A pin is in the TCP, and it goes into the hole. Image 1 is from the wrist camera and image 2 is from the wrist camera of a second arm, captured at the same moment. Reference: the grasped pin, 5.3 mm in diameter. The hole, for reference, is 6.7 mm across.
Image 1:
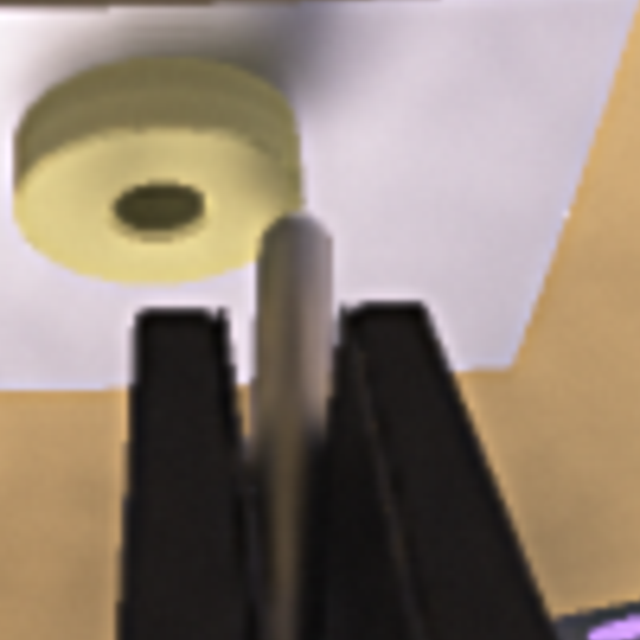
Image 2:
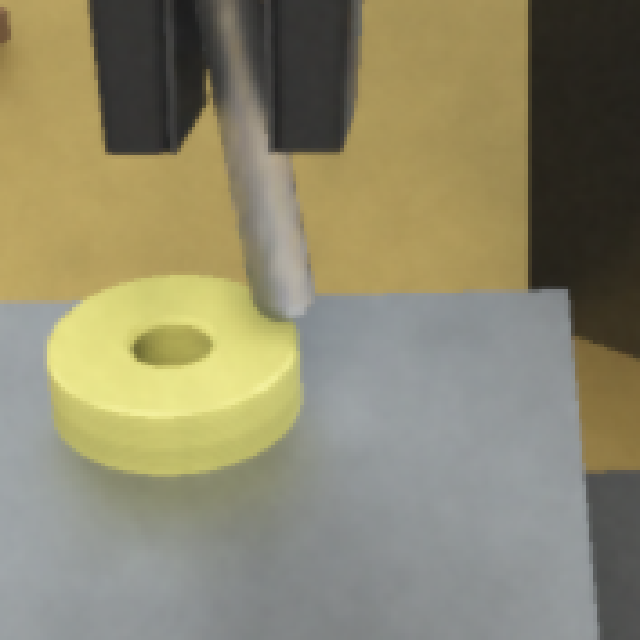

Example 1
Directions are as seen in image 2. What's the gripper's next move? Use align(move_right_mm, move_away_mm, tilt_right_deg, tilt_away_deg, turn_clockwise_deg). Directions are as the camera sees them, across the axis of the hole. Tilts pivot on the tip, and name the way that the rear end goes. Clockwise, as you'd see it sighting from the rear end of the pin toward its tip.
align(-9.6, 0.0, 6, -5, 0)
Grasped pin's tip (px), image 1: (296,220)
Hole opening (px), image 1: (159,213)
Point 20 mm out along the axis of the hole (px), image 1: (171,465)
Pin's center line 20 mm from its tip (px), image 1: (288,464)
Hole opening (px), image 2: (172,340)
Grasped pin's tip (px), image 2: (287,317)
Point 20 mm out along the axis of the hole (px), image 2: (154,129)
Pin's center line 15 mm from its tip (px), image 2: (257,155)
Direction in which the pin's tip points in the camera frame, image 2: [0.14, 0.83, 0.55]
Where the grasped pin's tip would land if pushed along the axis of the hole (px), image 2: (288,333)
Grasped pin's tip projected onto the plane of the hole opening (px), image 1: (294,202)

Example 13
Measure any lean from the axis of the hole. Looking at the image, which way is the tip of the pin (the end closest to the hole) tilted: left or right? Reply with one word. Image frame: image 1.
right

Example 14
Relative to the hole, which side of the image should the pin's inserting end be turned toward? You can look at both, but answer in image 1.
Left
